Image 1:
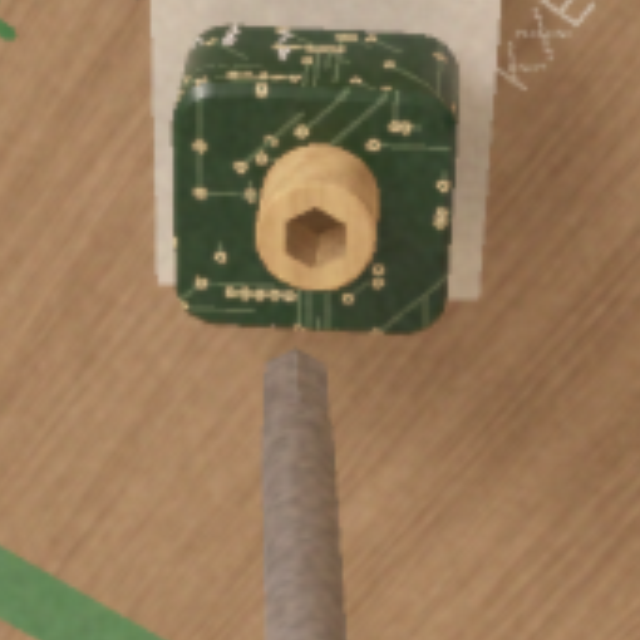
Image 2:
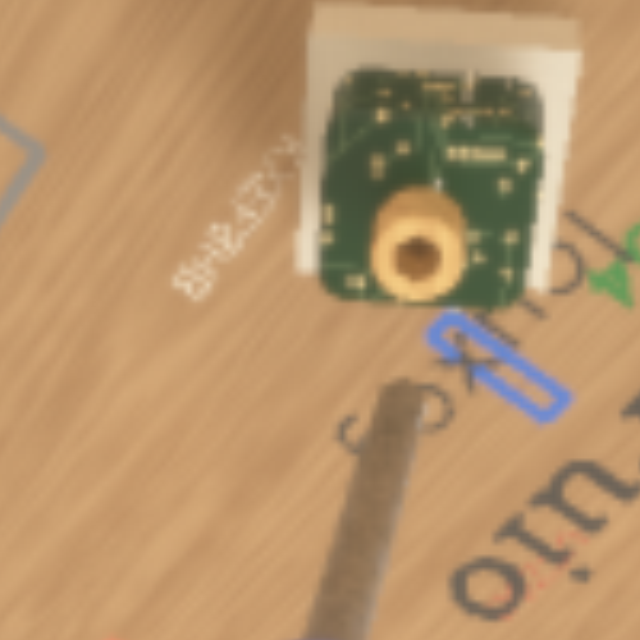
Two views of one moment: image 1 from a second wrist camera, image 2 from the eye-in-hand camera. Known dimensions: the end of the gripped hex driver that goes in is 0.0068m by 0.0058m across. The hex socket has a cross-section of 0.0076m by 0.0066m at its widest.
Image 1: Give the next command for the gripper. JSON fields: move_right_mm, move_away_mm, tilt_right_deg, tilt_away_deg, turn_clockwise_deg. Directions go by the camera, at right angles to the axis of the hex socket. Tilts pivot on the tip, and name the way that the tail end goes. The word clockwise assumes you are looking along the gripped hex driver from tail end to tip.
{"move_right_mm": 0.3, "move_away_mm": 2.9, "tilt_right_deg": -5, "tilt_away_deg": 0, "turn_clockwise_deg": -2}
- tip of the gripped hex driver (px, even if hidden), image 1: [294, 376]
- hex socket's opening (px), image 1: [315, 238]
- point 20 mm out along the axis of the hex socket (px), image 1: [302, 333]
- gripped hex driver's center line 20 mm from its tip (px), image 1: [299, 494]
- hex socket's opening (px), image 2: [416, 259]
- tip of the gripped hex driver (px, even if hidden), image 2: [403, 399]
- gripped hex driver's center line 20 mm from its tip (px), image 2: [379, 484]
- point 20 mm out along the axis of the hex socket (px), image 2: [410, 329]
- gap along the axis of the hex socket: 33.0 mm
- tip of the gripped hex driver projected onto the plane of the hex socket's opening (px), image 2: [415, 278]
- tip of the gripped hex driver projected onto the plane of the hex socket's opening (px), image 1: [316, 214]
